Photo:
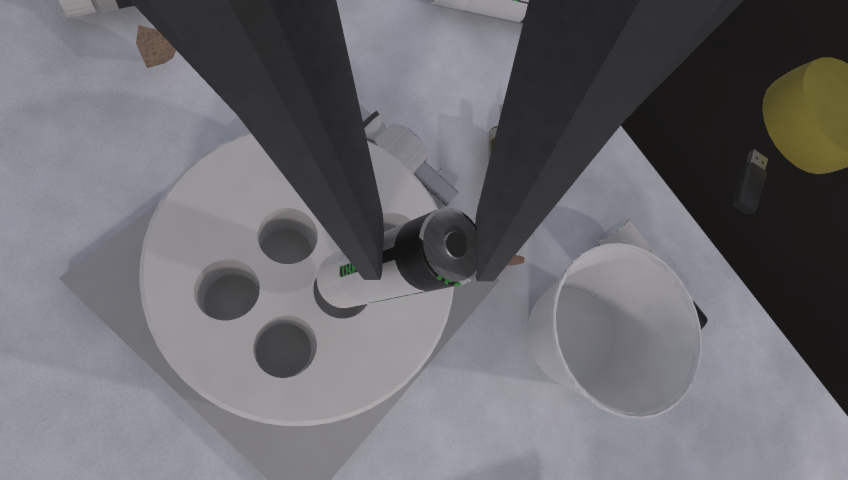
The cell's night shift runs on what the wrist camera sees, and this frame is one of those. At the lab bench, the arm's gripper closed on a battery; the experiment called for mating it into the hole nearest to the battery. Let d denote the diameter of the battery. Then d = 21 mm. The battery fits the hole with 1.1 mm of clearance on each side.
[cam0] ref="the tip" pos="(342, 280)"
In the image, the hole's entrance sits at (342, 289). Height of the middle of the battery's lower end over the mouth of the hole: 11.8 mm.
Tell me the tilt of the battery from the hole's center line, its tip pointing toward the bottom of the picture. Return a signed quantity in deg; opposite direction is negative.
-2
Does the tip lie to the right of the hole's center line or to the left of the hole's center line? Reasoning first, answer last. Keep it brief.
Tip at (342, 280), hole at (342, 289)
Gap along the axis ≈ 11.8 mm
Pushed straight in, it lands at (338, 285)
Its miss has a component of 4.1 px to the left
Scale that way ≈ 2.52 px/mm
Offset = 4.1 / 2.52 = 1.6 mm
Answer: Left
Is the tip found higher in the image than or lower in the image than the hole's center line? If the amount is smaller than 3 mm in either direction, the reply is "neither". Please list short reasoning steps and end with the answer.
Tip at (342, 280), hole at (342, 289)
Gap along the axis ≈ 11.8 mm
Pushed straight in, it lands at (338, 285)
Its miss has a component of 3.7 px toward the top of the picture
Scale that way ≈ 2.48 px/mm
Offset = 3.7 / 2.48 = 1.5 mm
Answer: neither
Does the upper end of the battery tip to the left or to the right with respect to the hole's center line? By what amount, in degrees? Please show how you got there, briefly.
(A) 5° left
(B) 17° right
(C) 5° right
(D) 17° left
Tip at (342, 280)
50 mm back along its center line: (413, 258)
If it were straight, that would be at (365, 248)
The difference has a component of 49.2 px to the right
At about 3.38 px/mm, that's 49.2 / 3.38 = 14.6 mm
Its upper end leans asin(14.6 / 50) = 17° that way, so its tip points to the left
Answer: B
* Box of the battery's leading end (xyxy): [316, 252, 367, 307]
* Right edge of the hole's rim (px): (371, 290)
